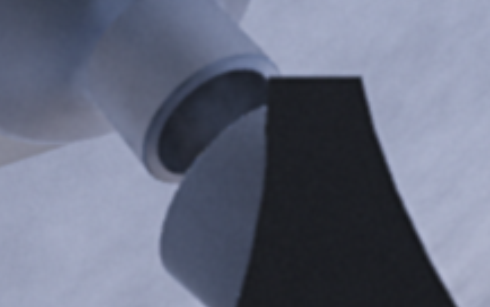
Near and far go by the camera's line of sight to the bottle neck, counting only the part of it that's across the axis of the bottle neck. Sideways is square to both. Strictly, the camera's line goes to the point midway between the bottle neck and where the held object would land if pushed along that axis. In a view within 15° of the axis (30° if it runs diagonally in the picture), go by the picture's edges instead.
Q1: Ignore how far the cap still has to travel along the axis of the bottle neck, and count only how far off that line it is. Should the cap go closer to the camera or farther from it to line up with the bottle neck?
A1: Farther
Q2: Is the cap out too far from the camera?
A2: No
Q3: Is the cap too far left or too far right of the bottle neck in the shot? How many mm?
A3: Left, 3.4 mm
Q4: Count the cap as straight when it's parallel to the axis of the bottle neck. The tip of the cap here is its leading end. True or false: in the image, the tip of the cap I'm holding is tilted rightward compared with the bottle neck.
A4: False
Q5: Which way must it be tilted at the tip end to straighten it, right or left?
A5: right
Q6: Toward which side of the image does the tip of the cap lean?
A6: Left
